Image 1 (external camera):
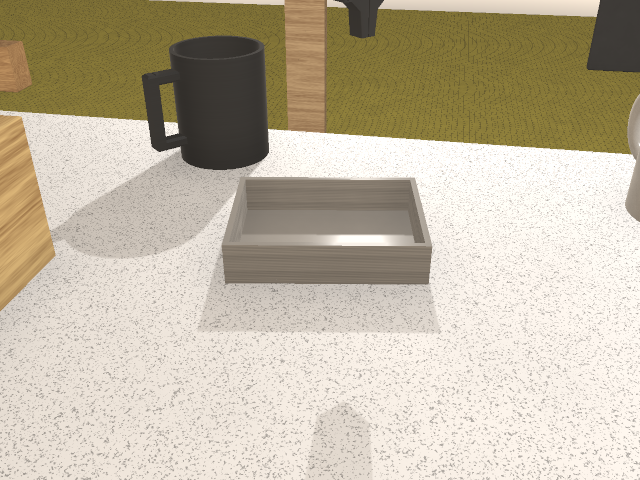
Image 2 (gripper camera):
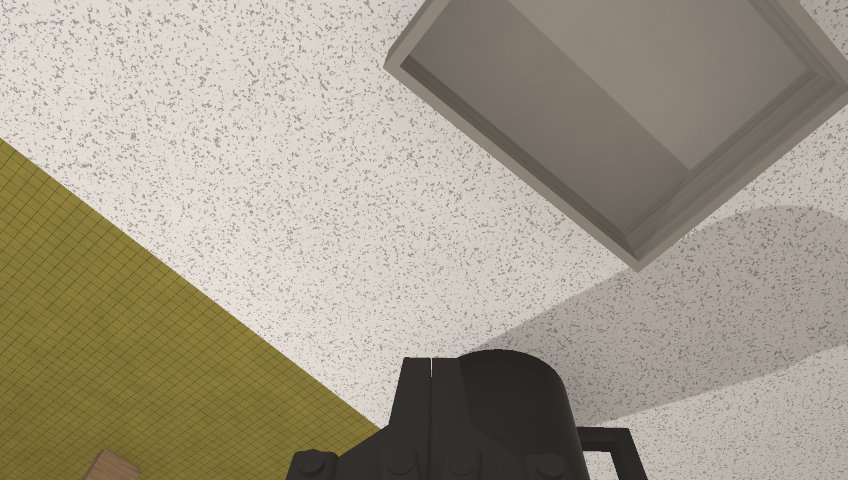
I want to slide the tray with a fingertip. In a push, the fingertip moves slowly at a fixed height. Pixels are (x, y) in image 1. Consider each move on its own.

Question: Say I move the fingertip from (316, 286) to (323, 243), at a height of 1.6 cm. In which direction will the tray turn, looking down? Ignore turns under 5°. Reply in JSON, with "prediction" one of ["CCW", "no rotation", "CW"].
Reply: {"prediction": "no rotation"}

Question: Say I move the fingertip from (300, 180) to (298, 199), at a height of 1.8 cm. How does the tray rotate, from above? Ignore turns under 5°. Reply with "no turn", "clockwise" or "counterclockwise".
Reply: counterclockwise

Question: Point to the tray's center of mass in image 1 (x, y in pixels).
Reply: (327, 232)
